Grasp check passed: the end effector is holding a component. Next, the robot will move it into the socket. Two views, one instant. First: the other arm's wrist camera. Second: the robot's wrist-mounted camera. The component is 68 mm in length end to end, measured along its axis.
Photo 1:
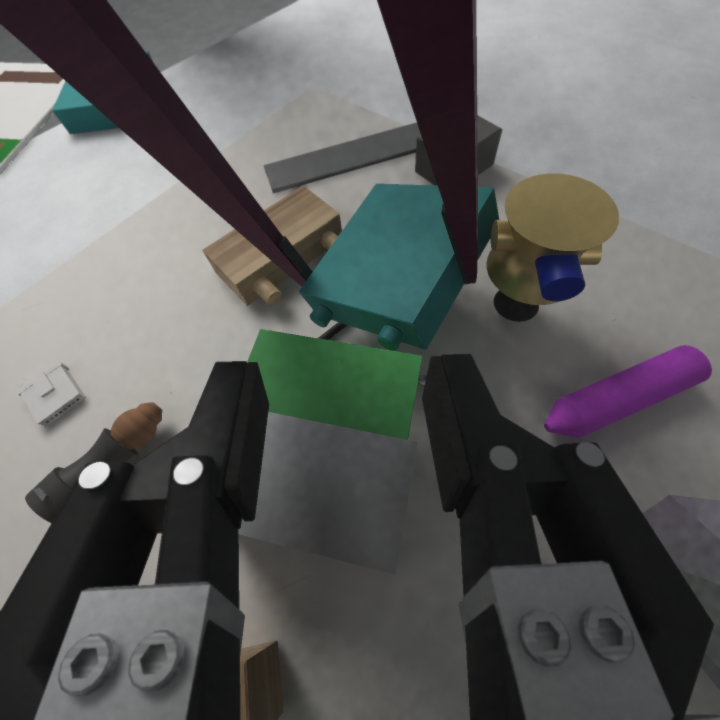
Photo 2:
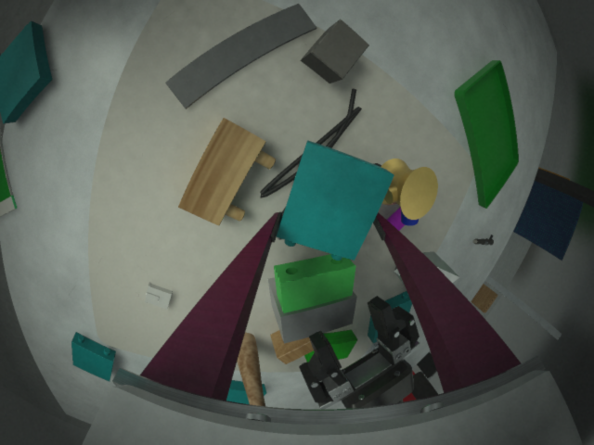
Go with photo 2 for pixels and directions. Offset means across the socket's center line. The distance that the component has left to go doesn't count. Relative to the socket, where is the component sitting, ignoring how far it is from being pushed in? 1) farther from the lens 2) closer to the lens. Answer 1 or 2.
1
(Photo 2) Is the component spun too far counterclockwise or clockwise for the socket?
Clockwise
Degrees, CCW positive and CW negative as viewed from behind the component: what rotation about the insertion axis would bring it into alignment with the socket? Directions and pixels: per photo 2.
20.5°
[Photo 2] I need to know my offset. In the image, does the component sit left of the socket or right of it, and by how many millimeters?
Left of it, 1 mm
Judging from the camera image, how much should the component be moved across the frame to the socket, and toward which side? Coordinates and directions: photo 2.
1 mm toward the right
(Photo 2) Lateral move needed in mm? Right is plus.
1 mm
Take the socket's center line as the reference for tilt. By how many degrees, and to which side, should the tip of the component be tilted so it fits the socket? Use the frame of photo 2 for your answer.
19.6° to the right
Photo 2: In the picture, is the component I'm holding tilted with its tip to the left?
Yes
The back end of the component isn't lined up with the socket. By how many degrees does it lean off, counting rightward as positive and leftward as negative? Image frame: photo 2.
+19.6°
